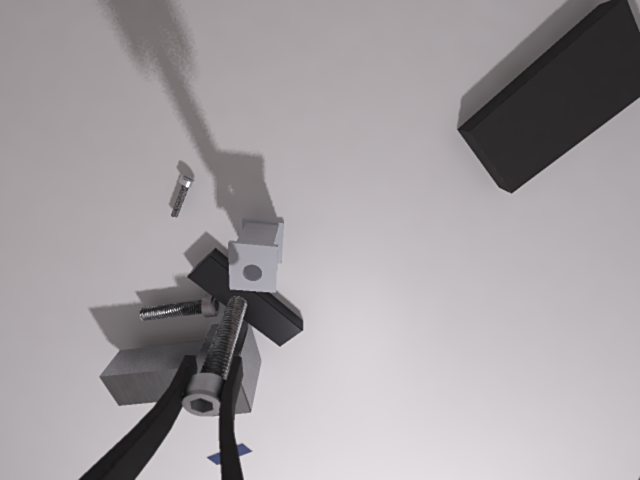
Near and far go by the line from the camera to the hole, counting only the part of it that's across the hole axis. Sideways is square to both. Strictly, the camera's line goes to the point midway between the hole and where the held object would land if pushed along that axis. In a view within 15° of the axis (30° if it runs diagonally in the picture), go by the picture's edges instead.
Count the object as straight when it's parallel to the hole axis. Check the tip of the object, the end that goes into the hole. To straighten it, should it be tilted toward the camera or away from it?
Away from it
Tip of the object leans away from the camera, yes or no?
No
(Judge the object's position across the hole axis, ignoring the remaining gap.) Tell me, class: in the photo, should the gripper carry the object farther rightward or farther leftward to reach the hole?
It should carry it farther rightward.
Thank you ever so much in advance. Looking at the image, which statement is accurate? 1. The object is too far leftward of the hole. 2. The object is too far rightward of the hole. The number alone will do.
1
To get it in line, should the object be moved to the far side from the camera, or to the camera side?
To the camera side, 12 mm.
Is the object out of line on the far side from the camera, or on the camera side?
On the far side from the camera, 12 mm.
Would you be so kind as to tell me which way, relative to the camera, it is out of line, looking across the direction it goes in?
Away from the camera
